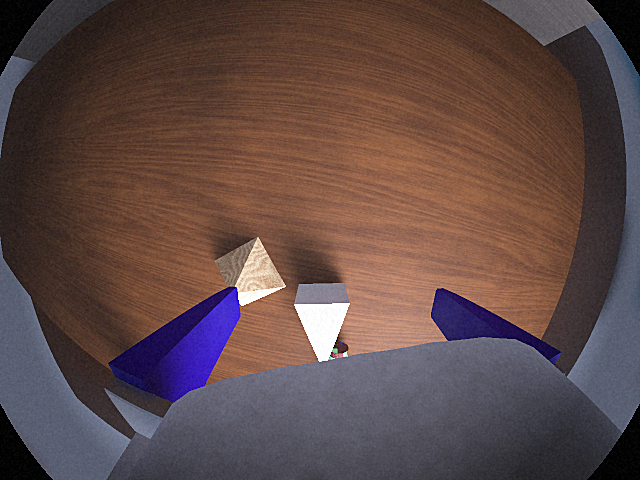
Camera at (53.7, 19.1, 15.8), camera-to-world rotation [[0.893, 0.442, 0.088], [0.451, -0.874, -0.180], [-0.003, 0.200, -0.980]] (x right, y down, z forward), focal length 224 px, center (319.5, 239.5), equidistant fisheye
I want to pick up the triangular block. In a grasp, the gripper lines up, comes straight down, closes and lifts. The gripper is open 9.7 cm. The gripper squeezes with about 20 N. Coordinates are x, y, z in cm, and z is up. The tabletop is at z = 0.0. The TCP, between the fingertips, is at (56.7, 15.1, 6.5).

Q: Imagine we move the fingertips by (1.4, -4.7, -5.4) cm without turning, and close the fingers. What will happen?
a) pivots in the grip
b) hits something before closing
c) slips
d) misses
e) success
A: e

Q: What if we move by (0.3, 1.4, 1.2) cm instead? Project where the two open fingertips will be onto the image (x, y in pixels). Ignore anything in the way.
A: (245, 291) and (464, 290)
